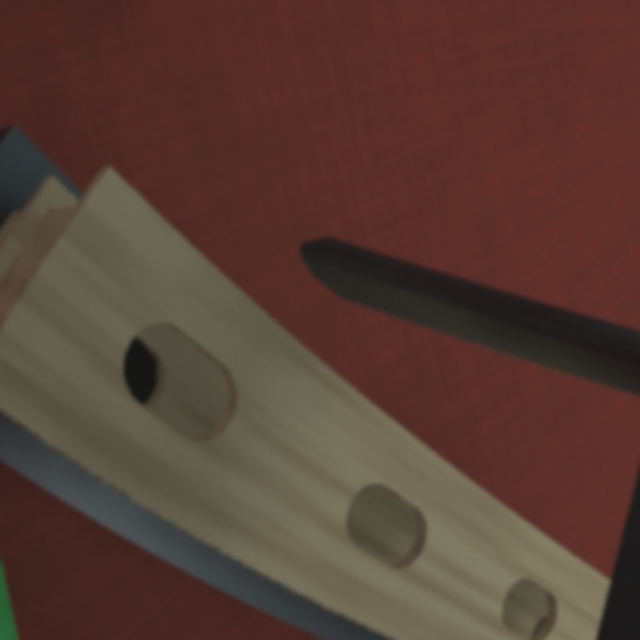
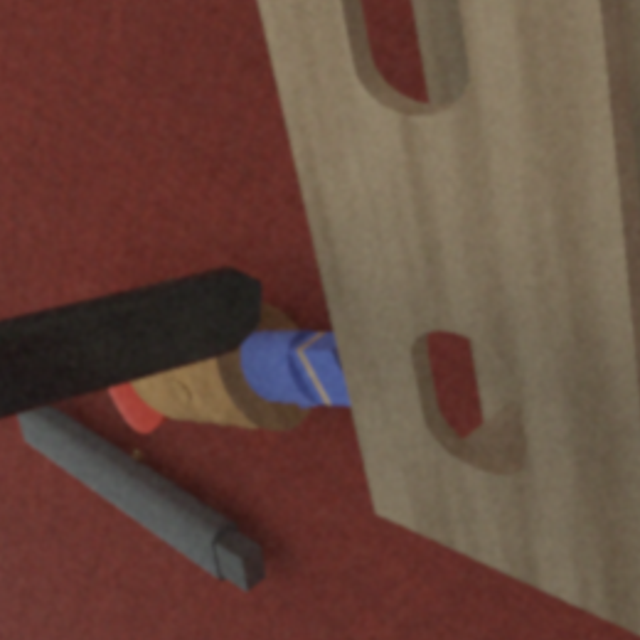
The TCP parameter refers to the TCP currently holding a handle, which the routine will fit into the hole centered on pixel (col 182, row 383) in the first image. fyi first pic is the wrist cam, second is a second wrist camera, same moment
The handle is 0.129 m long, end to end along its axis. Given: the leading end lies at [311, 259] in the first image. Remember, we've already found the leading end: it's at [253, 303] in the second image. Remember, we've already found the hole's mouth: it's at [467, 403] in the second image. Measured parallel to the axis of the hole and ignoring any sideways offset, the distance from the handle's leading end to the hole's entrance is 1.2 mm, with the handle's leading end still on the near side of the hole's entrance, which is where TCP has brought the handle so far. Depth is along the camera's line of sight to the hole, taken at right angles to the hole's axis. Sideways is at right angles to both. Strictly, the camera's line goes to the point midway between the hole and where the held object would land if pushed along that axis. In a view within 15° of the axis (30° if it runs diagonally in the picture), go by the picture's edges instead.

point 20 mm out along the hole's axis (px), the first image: [280, 410]
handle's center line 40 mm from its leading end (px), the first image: [613, 356]
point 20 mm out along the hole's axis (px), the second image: [320, 521]
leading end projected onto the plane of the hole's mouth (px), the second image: [260, 297]
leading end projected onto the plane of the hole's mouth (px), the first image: [305, 259]
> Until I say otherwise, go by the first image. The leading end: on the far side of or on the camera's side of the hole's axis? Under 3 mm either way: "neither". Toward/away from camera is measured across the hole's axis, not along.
far side
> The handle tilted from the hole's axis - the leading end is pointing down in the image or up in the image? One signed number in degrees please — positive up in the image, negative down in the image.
11
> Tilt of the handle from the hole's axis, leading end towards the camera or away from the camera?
towards
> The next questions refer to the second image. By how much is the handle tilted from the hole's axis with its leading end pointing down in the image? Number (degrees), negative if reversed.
12
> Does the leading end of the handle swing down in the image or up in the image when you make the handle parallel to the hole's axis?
up
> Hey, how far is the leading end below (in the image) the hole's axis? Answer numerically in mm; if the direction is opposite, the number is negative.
-19.5
